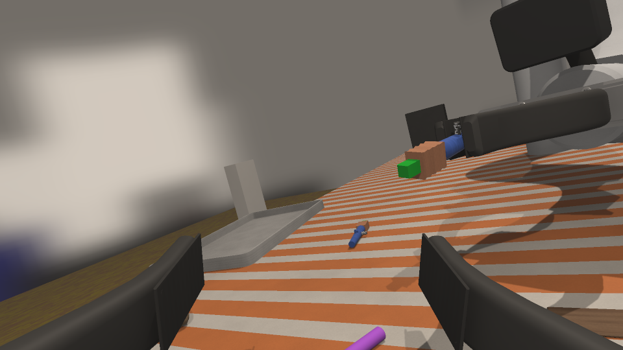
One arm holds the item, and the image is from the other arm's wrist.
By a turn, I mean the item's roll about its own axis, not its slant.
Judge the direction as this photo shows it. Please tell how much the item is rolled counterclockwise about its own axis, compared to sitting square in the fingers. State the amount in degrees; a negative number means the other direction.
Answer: -11

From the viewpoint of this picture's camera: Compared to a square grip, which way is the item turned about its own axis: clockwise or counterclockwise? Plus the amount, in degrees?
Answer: Clockwise, 11°

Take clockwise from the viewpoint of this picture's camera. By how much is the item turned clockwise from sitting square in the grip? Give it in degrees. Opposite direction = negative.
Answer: 11
